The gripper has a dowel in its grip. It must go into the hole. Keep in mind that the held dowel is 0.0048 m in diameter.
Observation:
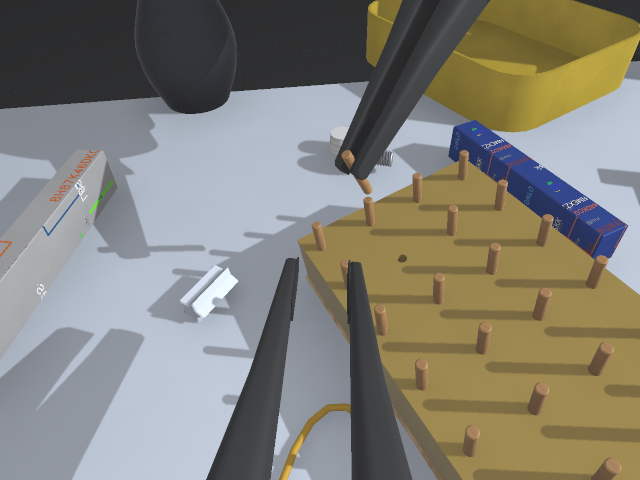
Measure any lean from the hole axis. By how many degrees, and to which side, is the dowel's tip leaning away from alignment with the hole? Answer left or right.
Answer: 13 degrees, right
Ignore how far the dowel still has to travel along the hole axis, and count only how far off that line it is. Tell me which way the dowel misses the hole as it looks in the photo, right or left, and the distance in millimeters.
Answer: Left, 13.3 millimeters
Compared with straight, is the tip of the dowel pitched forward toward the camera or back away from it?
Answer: The tip is pitched back away from the camera.
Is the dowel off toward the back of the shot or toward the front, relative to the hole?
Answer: Toward the back
